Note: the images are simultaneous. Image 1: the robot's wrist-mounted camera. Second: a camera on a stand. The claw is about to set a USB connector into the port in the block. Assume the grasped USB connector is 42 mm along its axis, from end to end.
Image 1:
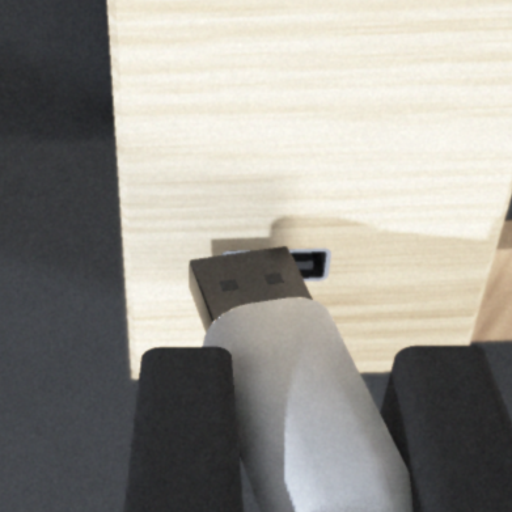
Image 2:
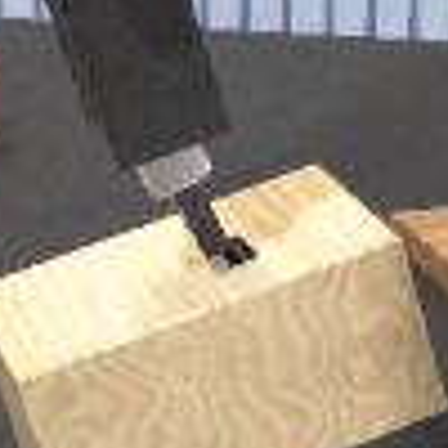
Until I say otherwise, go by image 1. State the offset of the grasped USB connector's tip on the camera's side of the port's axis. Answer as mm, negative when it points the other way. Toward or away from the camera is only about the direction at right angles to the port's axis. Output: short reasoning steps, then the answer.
Image 1: leading end at [237, 266], port at [274, 266]
Image 2: leading end at [214, 249], port at [235, 251]
Let g be the gap along the axis, d the offset away from image 1's camera, and s the offset to the right in image 1
s ≈ -4.5 mm
In image 1 it looks -0.5 mm out along the axis: 0.74 g + 0.67 d + 0.01 s = -0.5
In image 2 it looks -3.1 mm across the axis (right is positive): 0.96 d - 0.27 s = -3.1
Solving: g = 3.5 mm, d = -4.5 mm
Answer: 4.5
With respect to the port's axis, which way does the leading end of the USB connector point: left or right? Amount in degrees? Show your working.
Leading end at [237, 266]
30 mm back along its center line: [316, 451]
If it were straight, that would be at [256, 481]
The difference has a component of 62.8 px right
At about 9.9 px/mm, that's 62.8 / 9.9 = 6.3 mm
Its rear end leans asin(6.3 / 30) = 12° that way, so its leading end points left
Answer: 12° left
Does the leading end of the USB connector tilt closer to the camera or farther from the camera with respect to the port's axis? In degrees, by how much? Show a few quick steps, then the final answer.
If it were straight, the USB connector would be seen about 48° from end-on
It's seen about 42° from end-on
Its rear end leans 48 - 42 = 6° closer to the camera, so its leading end points farther from the camera
Answer: 6° farther
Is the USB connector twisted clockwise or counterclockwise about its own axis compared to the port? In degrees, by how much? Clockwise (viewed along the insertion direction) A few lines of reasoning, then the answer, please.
Across its leading end, its midline runs from [188, 273] to [285, 259]
Matched to the port, that would run from [188, 274] to [286, 257]
So it's rolled about 2° clockwise
Answer: 2° clockwise
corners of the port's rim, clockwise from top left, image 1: [224, 254], [327, 250], [323, 277], [224, 281]
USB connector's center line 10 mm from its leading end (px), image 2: [186, 194]
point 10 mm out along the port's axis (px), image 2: [218, 195]
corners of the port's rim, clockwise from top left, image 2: [211, 245], [239, 235], [259, 257], [231, 267]
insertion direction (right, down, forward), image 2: [0.26, 0.91, 0.33]
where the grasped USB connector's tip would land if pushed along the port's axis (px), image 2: [220, 268]
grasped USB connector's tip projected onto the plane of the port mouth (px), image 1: [235, 245]
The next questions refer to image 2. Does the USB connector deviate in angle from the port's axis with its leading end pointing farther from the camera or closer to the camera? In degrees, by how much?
10° closer
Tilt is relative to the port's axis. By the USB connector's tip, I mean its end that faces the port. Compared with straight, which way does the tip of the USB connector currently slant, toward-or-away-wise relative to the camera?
Toward the camera
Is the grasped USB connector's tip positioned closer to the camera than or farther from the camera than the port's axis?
closer
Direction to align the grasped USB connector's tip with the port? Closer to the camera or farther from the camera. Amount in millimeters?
5.5 mm farther
